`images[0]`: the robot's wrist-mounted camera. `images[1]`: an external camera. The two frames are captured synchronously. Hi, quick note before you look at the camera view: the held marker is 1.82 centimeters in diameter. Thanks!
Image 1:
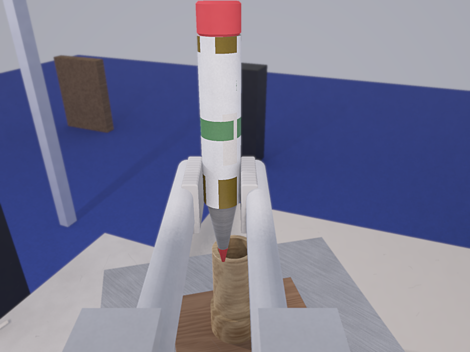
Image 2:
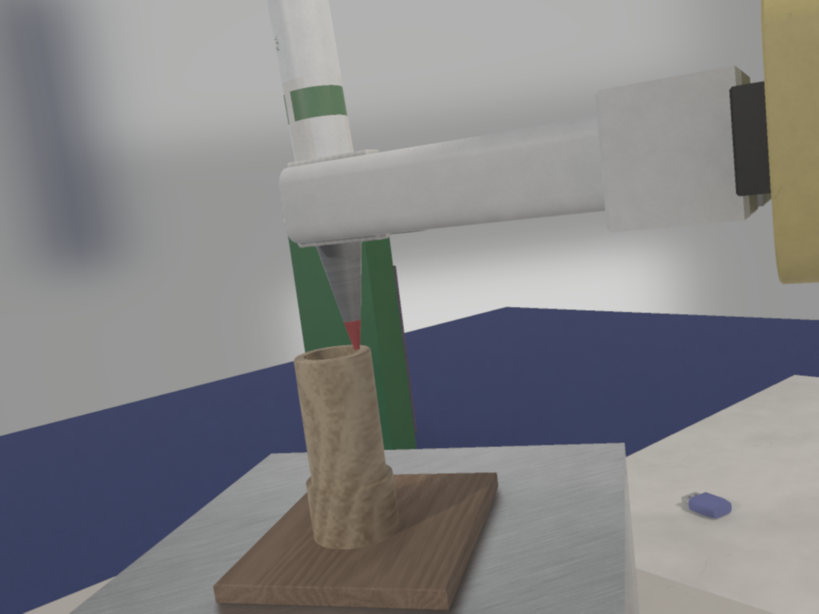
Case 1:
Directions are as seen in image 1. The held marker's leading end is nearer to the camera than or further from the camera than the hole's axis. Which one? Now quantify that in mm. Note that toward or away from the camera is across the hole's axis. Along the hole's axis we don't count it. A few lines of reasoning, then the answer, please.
Image 1: bottom at (223, 261), hole at (234, 248)
Image 2: bottom at (357, 349), hole at (332, 353)
Let g be the gap along the axis, d the offset away from image 1's camera, and s the offset to the right in image 1
s ≈ -6.2 mm
In image 1 it looks -6.9 mm out along the axis: 0.78 g + 0.62 d + 0.01 s = -6.9
In image 2 it looks 8.0 mm across the axis (right is positive): -0.82 d + 0.57 s = 8.0
Solving: g = 2.4 mm, d = -14.1 mm
=> 14.1 mm nearer
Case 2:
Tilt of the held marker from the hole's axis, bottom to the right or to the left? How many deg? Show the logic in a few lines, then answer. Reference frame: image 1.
Bottom at (223, 261)
50 mm back along its center line: (221, 177)
If it were straight, that would be at (221, 179)
The difference has a component of 0.1 px to the left
At about 2.09 px/mm, that's 0.1 / 2.09 = 0.0 mm
Its top leans asin(0.0 / 50) = 0° that way
=> 0°
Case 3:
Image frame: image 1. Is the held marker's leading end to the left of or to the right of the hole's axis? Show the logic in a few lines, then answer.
Bottom at (223, 261), hole at (234, 248)
Gap along the axis ≈ 2.4 mm
Pushed straight in, it lands at (223, 264)
Its miss has a component of 11.1 px to the left
Scale that way ≈ 1.79 px/mm
Offset = 11.1 / 1.79 = 6.2 mm
=> left
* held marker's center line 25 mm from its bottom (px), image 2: (343, 271)
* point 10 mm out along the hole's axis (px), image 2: (327, 323)
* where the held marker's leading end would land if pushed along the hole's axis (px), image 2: (358, 356)
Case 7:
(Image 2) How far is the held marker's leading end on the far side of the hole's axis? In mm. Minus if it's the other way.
-13.0
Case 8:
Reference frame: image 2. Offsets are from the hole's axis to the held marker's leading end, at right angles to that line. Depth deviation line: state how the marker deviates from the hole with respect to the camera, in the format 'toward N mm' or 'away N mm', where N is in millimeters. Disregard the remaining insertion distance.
toward 13.0 mm
